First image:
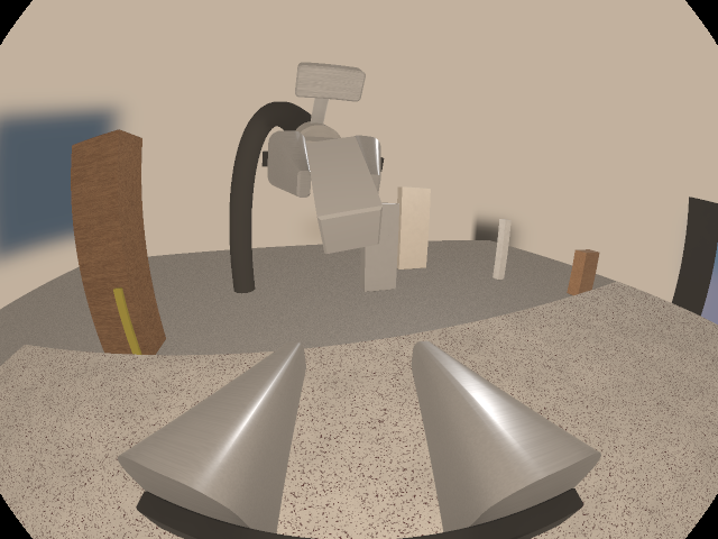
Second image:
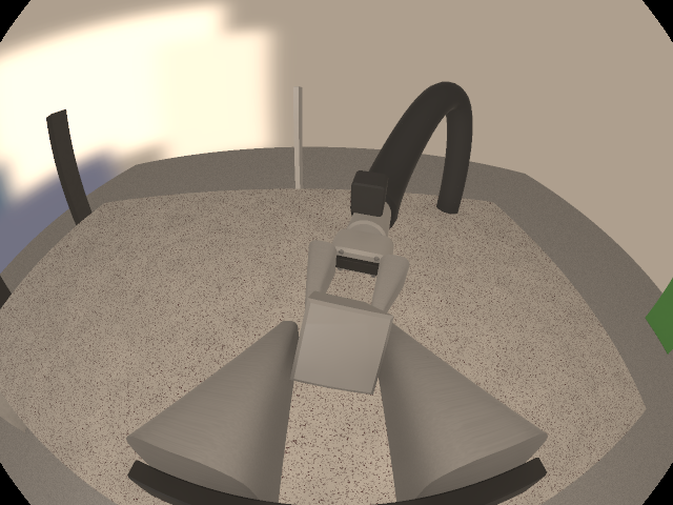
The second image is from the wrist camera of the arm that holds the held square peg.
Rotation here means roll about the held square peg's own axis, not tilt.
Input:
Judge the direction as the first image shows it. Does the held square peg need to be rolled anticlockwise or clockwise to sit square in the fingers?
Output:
Clockwise
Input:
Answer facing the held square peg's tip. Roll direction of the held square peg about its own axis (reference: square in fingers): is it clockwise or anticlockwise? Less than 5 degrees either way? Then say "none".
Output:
Anticlockwise
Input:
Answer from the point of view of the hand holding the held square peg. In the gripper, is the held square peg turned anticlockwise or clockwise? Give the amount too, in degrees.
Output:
13 degrees clockwise
